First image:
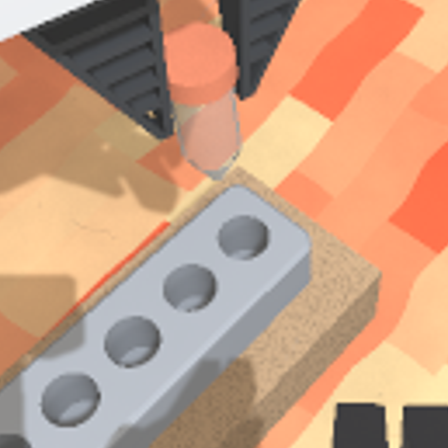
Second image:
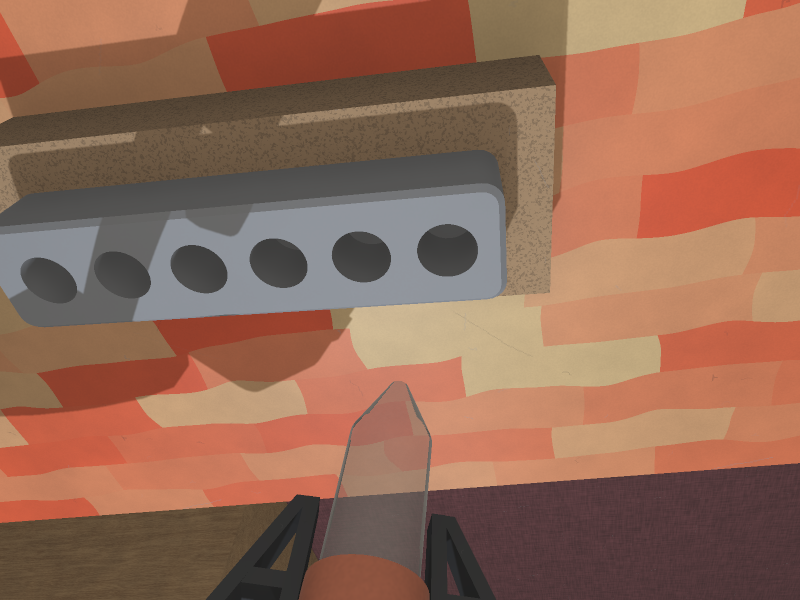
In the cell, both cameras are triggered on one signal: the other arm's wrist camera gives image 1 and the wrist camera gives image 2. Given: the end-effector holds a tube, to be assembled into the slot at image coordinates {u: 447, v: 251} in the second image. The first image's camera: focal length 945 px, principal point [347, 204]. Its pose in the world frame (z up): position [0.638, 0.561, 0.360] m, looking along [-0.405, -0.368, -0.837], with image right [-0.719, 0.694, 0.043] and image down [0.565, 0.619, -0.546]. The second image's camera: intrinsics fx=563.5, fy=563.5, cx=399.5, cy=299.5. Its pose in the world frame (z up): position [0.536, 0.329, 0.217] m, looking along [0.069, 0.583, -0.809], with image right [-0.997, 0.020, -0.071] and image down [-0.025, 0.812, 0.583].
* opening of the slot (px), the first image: [243, 237]
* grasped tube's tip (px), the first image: [217, 175]
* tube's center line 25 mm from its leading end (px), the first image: [207, 126]
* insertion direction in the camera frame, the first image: [-0.04, 0.55, 0.84]
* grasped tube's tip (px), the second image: [399, 387]
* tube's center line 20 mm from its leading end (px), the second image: [388, 455]
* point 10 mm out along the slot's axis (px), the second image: [447, 268]
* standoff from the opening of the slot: 54.9 mm
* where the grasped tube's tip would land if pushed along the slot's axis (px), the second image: [411, 263]
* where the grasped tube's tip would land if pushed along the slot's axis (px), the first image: [228, 263]
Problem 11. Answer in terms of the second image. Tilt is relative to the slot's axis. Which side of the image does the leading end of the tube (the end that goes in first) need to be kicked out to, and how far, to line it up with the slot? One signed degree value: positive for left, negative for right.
2°
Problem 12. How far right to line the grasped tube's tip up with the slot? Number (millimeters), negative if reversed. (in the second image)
10.8
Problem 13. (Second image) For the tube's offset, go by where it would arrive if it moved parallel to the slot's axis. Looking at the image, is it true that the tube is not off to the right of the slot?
Yes
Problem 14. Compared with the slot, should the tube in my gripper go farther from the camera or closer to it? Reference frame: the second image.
It should go closer to the camera.
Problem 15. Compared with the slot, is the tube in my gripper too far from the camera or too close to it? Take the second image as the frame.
It's too far from the camera.
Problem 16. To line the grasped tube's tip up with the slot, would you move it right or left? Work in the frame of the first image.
right
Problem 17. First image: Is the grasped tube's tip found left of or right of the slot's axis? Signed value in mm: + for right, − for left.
-6.3
